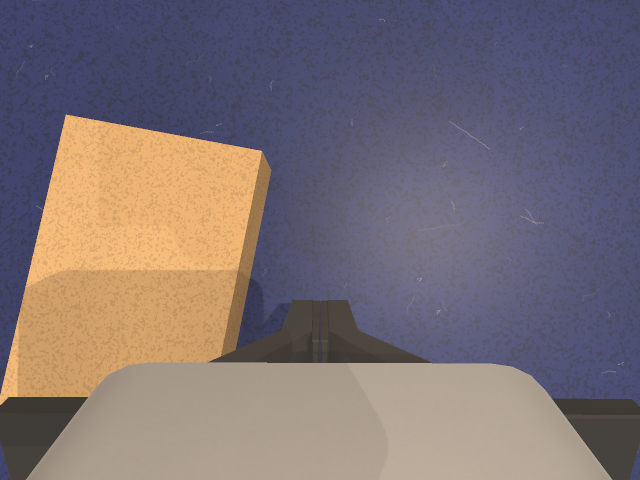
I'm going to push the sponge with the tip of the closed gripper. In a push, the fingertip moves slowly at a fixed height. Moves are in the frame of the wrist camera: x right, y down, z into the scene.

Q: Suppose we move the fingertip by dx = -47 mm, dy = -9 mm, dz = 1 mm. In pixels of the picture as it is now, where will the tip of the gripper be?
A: (181, 290)

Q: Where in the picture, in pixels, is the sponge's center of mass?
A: (147, 283)

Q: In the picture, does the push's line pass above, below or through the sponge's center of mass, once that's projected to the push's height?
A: Through it

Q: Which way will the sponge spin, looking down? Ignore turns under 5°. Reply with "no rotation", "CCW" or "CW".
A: no rotation

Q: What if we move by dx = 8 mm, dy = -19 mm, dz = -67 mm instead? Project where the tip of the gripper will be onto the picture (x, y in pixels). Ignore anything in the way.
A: (359, 275)

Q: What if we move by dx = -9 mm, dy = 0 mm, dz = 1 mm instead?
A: (294, 315)

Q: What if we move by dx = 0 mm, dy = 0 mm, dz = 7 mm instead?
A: (320, 312)

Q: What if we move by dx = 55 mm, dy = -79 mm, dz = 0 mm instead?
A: (482, 81)
